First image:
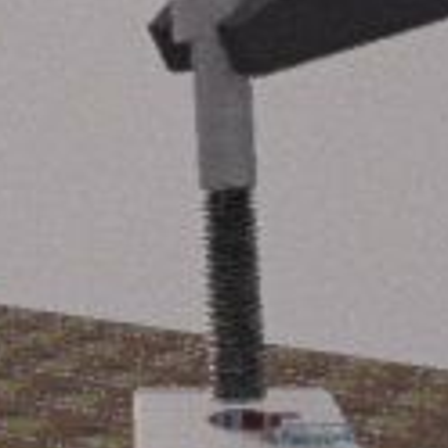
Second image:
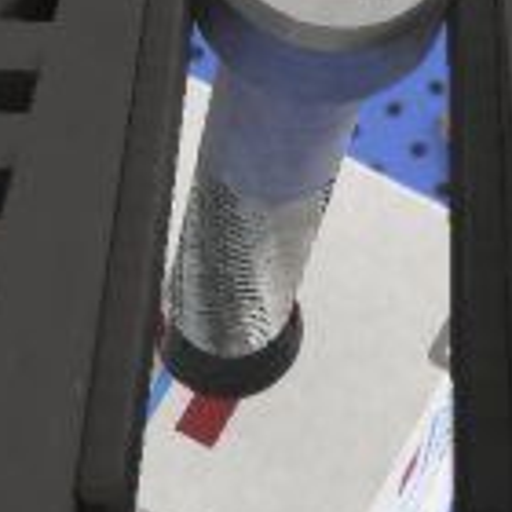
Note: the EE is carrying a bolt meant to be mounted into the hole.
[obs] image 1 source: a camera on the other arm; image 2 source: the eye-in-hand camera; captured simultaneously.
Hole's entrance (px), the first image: (244, 420)
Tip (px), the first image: (238, 398)
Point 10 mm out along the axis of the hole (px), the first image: (245, 321)
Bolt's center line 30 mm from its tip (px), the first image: (223, 98)
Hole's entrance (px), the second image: (228, 327)
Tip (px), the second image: (229, 300)
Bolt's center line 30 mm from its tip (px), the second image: (299, 50)
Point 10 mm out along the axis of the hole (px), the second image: (225, 261)
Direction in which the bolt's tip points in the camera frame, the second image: [-0.11, 0.39, 0.92]
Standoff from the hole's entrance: 0.23 cm
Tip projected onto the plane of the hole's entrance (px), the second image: (229, 314)
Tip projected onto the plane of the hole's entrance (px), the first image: (238, 421)
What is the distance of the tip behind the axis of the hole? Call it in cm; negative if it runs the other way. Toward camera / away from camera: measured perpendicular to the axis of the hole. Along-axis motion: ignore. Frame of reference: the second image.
+0.06
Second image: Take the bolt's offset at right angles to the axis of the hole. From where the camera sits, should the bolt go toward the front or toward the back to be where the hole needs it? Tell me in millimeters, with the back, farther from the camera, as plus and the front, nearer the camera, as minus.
-0.6 mm
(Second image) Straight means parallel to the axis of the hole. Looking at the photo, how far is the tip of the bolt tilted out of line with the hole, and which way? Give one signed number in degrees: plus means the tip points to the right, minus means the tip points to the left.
-6°
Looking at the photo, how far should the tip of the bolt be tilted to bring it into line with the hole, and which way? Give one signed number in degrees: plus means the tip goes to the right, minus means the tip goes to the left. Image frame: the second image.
6°
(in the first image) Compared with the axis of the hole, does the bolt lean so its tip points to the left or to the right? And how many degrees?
Right, 3°
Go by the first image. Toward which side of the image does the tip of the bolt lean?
Right
